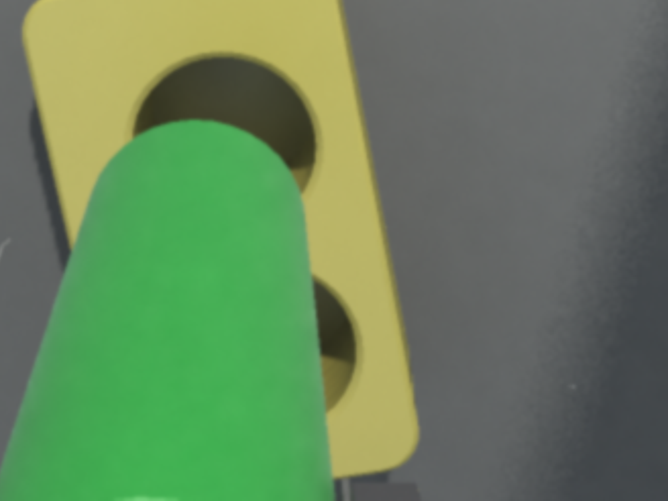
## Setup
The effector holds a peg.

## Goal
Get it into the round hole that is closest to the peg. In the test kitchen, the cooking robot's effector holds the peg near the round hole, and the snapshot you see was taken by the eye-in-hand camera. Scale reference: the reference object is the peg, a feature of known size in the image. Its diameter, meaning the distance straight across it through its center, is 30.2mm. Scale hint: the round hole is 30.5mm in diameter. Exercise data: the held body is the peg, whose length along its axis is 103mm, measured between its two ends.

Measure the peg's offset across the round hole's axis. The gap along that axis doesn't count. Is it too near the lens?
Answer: Yes
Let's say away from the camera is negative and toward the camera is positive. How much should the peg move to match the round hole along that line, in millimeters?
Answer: -1 mm
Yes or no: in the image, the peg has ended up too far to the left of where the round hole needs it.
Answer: Yes
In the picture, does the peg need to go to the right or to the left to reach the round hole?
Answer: It needs to go to the right.
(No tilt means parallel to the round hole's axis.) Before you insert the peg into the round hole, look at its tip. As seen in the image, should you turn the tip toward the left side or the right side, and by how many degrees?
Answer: The right side, 3 degrees
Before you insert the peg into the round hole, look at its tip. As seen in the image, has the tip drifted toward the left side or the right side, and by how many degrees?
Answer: The left side, 3 degrees
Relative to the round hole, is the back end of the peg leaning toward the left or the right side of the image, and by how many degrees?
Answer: Toward the right side, 3 degrees
